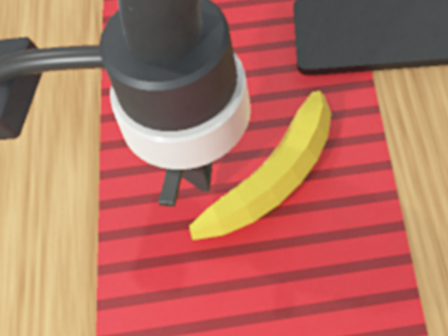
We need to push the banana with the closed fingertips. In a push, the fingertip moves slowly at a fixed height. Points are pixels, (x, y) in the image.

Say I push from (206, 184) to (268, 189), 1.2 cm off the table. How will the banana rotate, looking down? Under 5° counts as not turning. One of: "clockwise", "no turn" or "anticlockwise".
anticlockwise
